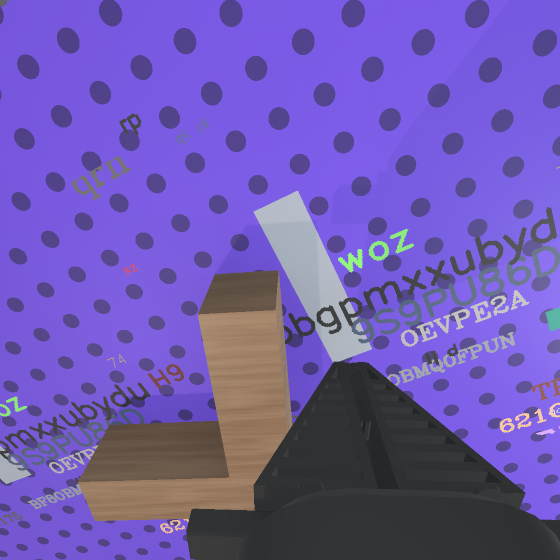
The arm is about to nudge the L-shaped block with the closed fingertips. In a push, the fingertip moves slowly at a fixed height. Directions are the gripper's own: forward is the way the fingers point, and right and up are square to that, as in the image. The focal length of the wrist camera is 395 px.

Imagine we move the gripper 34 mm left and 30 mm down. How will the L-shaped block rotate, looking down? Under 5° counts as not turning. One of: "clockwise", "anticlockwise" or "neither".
neither
